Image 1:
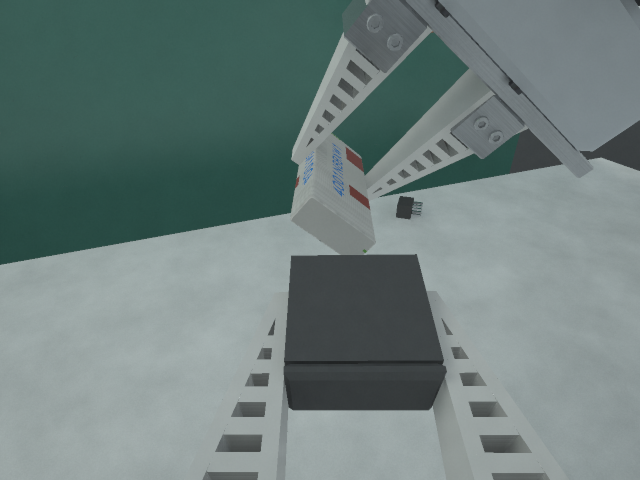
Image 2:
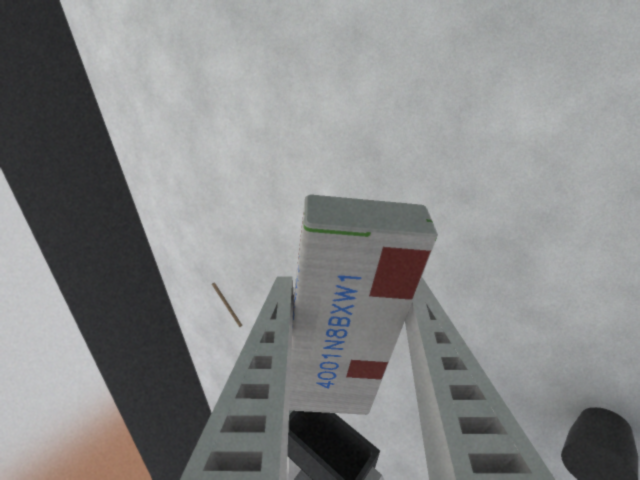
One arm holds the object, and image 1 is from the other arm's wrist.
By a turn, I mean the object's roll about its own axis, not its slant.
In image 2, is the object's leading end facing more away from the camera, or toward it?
Away

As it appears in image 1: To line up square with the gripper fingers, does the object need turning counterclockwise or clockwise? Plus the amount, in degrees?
0°

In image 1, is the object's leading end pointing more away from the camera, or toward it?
Toward
